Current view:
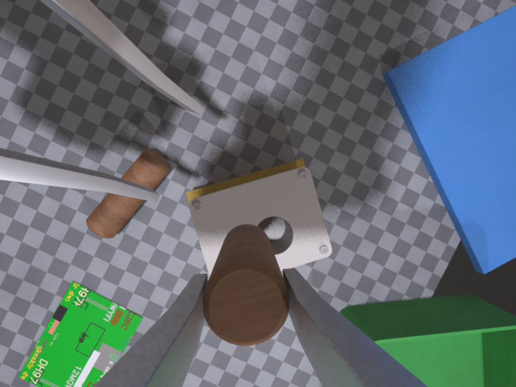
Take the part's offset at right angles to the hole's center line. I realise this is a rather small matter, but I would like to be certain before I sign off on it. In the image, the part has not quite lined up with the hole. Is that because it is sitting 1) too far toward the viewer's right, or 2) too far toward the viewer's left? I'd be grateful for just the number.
2
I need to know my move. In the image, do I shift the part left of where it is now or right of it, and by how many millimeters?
Right of it, 18.0 mm
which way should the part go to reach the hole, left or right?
right
